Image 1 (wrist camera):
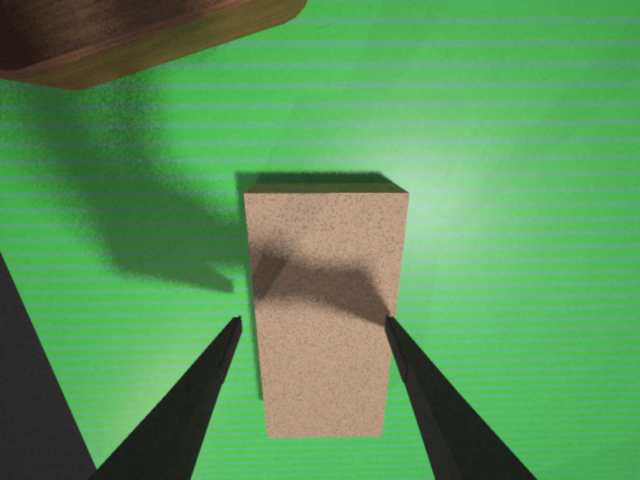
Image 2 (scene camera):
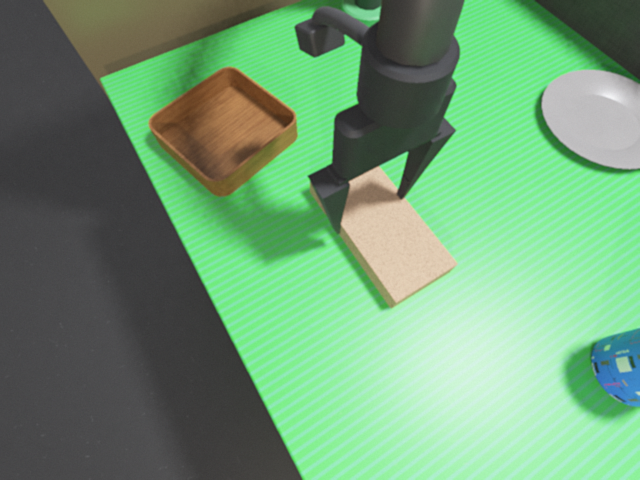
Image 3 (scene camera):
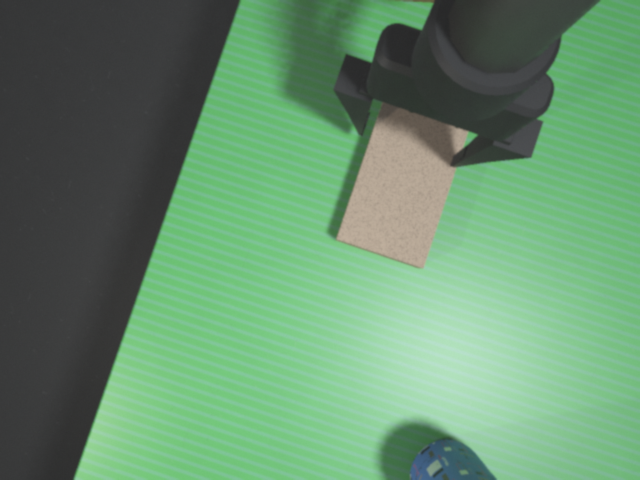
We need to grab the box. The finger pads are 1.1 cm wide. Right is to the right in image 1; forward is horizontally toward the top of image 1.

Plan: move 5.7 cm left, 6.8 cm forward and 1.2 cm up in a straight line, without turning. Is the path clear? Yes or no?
Yes
